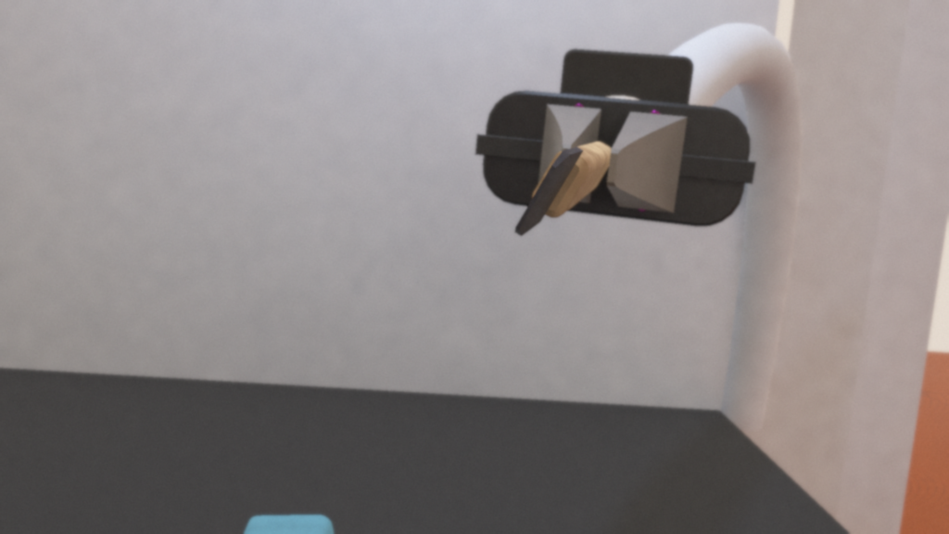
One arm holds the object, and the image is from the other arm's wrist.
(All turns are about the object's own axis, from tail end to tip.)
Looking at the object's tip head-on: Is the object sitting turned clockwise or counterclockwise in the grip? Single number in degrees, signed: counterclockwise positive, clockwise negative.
-24.6

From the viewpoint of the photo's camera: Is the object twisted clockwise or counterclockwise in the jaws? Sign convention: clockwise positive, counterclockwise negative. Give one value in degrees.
24.6
